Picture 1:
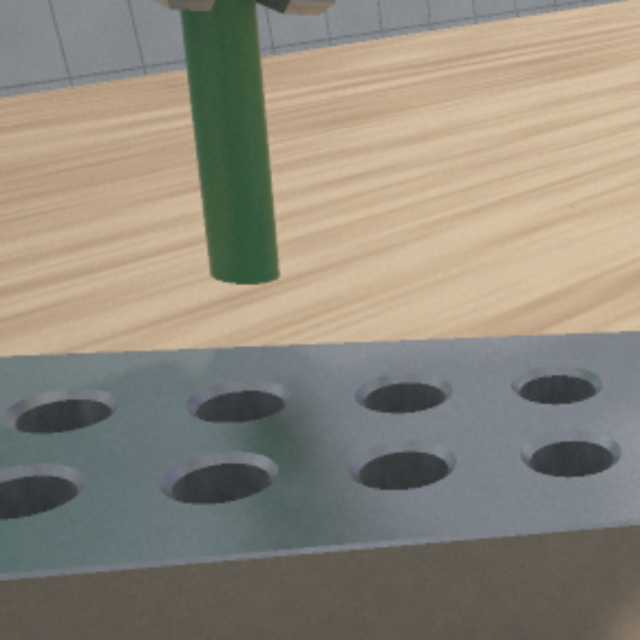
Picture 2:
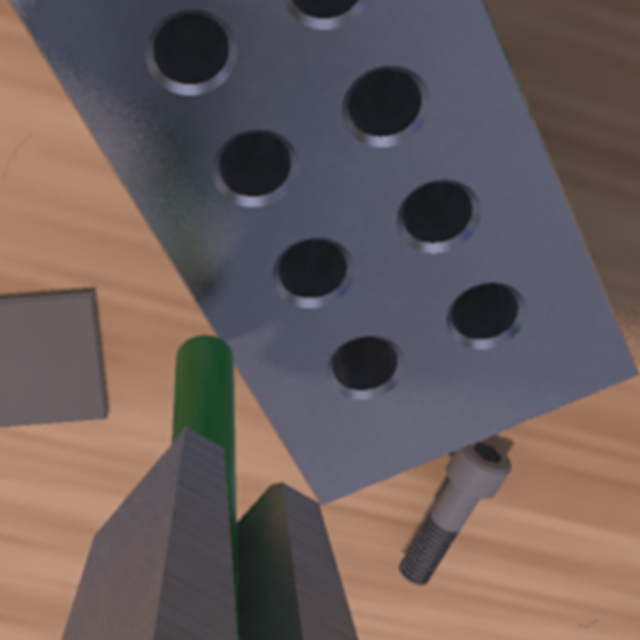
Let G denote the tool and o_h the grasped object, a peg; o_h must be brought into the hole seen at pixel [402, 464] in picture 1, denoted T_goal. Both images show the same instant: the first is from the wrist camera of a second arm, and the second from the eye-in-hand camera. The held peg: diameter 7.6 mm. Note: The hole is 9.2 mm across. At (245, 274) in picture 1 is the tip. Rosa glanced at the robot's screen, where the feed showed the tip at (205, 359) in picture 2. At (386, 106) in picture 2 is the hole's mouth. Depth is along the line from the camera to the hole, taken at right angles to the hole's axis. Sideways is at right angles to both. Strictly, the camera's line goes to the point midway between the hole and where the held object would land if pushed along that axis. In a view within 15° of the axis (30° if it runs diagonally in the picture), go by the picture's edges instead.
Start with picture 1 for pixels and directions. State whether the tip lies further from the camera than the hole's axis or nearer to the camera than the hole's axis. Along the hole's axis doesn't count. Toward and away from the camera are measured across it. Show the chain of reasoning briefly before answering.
Picture 1: tip at (245, 274), hole at (402, 464)
Picture 2: tip at (205, 359), hole at (386, 106)
Let g be the gap along the axis, d the offset away from picture 1's camera, and s the offset to the right in picture 1
s ≈ -12.8 mm
In picture 1 it looks 24.8 mm out along the axis: 0.88 g + 0.48 d + 0.02 s = 24.8
In picture 2 it looks -33.3 mm across the axis (right is positive): -0.98 d - 0.18 s = -33.3
Solving: g = 8.7 mm, d = 36.3 mm
=> further

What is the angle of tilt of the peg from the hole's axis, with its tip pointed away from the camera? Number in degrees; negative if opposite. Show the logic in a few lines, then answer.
If it were straight, the peg would be seen about 70° from end-on
It's seen about 72° from end-on
Its tail end leans 72 - 70 = 2° further from the camera, so its tip points nearer to the camera
=> -2
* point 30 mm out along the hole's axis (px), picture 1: (362, 187)
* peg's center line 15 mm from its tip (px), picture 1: (232, 148)
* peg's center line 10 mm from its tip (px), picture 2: (204, 404)
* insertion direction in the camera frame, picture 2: [-0.05, -0.54, 0.84]
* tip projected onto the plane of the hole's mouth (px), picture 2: (200, 320)
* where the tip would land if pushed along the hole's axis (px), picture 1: (259, 342)

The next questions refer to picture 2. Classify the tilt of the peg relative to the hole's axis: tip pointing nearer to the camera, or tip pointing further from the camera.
further

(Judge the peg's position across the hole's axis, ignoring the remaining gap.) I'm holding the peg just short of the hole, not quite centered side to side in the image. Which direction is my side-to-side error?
Leftward.

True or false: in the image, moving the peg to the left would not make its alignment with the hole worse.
False
